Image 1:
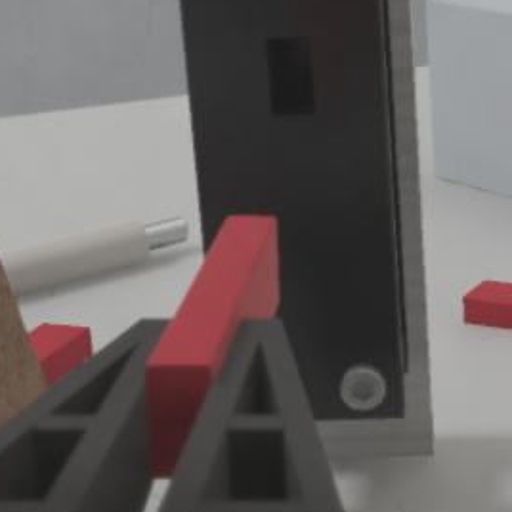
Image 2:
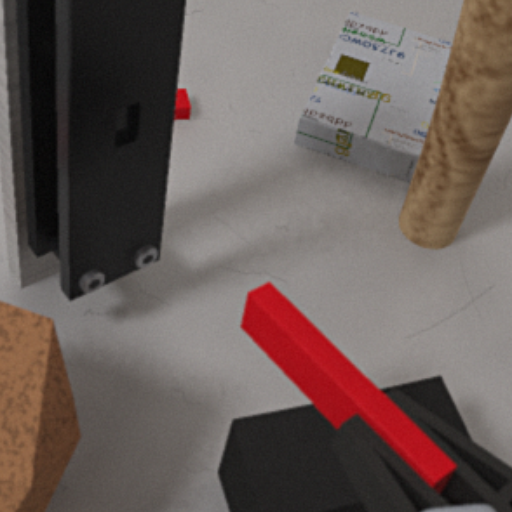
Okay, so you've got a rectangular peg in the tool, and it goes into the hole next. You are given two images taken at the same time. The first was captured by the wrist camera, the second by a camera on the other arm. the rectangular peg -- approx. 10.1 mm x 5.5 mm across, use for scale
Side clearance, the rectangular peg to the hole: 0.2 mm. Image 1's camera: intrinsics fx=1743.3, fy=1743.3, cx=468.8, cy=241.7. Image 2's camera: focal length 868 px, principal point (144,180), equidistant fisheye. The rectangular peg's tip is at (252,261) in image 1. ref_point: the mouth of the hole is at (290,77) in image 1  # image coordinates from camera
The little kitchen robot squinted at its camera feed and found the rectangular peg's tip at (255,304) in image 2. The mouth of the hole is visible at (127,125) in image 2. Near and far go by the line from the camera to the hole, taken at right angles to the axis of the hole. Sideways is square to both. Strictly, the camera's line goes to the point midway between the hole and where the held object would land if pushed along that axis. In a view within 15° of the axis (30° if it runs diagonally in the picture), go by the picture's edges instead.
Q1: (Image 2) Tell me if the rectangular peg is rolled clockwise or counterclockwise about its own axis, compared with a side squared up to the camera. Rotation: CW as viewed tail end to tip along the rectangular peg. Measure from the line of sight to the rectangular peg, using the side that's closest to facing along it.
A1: Clockwise
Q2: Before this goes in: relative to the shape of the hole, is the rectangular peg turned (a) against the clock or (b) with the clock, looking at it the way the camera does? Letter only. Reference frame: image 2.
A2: b
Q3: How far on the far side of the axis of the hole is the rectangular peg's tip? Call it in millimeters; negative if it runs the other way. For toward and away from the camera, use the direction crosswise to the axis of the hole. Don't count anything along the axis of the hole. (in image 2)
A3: 8.1
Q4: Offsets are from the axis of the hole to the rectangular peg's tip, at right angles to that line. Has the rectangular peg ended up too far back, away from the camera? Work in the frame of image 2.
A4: Yes
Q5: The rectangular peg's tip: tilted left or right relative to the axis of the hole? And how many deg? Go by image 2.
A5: 1.6° left
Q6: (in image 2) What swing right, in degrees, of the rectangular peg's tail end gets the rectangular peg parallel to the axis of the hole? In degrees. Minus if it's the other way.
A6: -1.6
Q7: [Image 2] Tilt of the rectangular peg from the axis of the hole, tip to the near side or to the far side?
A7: Far side
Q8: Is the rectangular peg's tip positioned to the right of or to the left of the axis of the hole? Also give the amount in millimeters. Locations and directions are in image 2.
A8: 5.8 mm left
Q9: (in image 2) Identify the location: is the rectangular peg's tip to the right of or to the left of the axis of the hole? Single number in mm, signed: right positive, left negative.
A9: -5.8
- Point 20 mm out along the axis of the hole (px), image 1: (274,115)
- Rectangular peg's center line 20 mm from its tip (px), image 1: (227,317)
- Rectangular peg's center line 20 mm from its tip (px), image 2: (325,376)
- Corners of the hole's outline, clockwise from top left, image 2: (116,110), (140,101), (138,139), (114,149)
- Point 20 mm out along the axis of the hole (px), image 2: (184,184)
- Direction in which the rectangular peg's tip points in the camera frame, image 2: [-0.55, -0.56, 0.62]
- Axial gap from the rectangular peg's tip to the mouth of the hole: 45.0 mm
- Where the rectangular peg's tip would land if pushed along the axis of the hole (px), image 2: (123,161)
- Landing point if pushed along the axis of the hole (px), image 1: (292,150)
